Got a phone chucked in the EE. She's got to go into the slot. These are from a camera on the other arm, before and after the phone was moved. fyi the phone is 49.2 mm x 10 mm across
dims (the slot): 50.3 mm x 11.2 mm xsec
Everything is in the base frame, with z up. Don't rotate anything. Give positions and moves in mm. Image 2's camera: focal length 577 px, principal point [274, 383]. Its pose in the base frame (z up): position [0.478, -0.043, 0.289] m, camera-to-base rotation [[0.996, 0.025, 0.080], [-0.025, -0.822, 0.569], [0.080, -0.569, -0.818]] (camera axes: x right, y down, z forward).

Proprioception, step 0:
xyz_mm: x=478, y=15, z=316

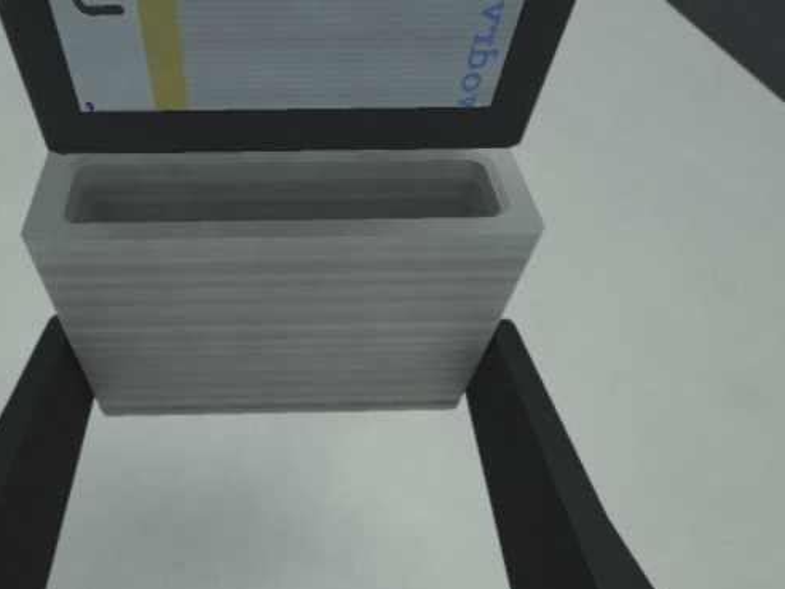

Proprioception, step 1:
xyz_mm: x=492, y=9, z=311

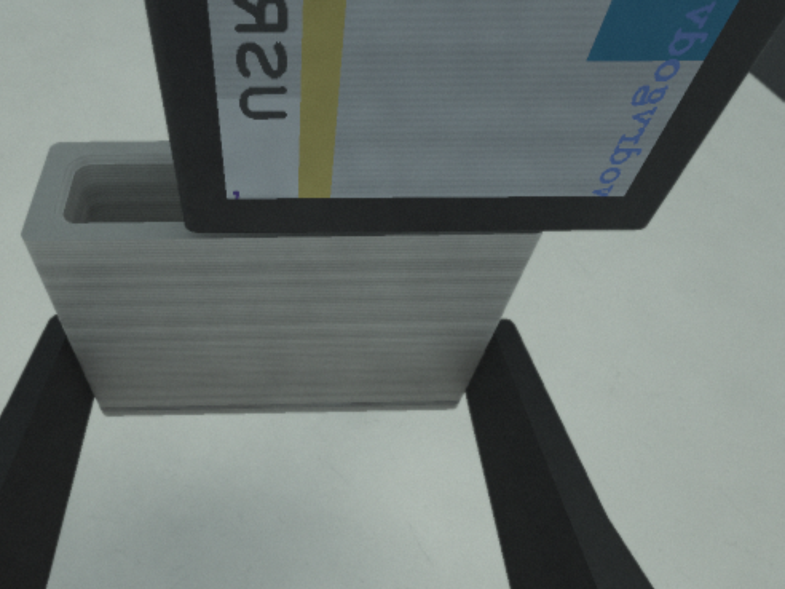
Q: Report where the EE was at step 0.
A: x=478, y=15, z=316
